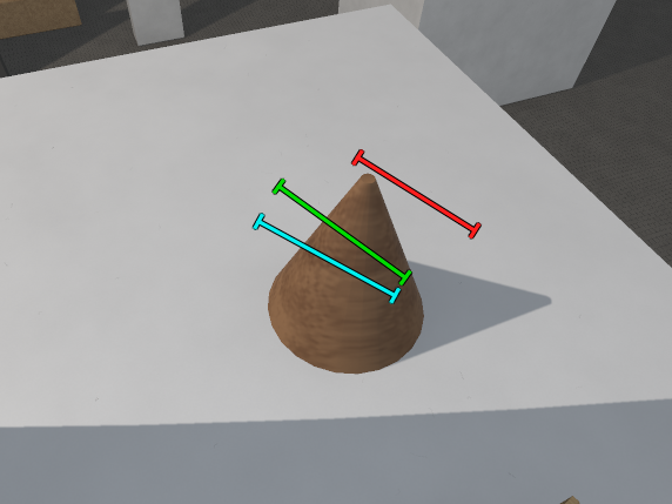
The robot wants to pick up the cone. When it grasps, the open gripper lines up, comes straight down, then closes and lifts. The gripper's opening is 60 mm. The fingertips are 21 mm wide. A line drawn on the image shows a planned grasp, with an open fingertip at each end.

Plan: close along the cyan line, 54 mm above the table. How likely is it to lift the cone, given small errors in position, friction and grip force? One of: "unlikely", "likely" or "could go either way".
unlikely
